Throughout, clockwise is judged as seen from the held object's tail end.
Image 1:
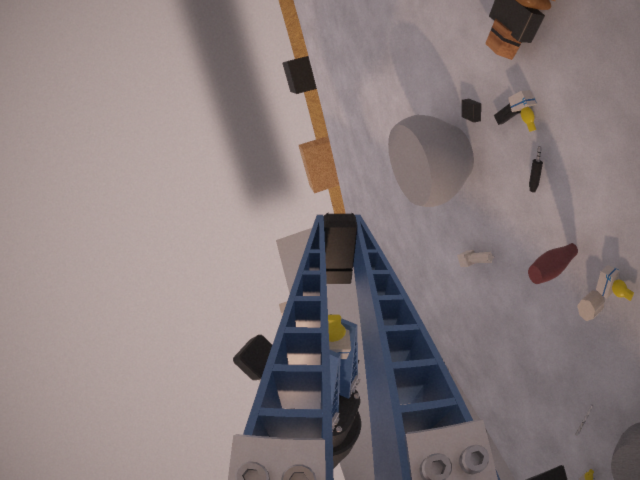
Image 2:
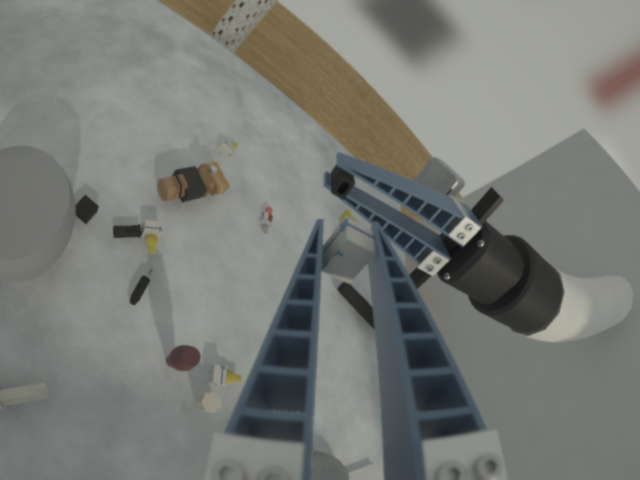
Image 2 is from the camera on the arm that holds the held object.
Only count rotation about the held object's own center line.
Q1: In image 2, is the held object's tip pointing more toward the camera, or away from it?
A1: away
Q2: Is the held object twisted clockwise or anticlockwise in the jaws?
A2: clockwise
